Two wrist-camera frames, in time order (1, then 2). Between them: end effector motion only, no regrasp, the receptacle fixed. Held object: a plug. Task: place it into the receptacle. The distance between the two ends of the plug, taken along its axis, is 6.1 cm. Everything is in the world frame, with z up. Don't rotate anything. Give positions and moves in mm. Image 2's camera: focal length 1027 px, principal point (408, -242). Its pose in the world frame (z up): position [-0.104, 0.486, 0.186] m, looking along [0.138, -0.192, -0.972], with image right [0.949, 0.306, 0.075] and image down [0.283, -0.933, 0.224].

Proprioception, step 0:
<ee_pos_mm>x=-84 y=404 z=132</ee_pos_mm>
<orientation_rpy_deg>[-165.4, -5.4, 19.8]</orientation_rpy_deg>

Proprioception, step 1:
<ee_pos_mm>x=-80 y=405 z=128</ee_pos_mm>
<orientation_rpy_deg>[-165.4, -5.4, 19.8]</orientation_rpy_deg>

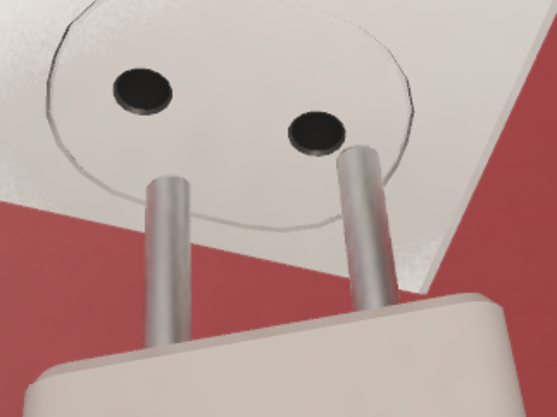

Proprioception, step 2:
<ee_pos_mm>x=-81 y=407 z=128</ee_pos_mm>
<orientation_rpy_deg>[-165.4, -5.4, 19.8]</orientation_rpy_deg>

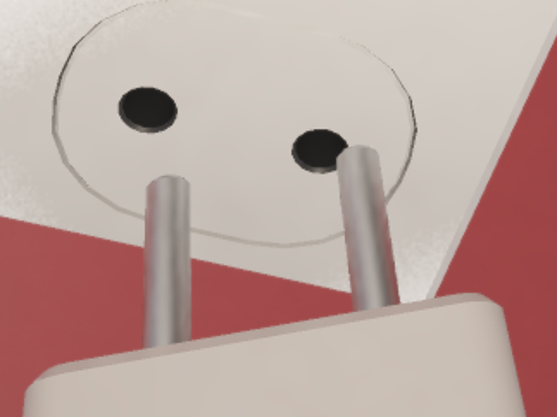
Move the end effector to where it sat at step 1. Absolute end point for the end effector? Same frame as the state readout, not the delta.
x=-80 y=405 z=128
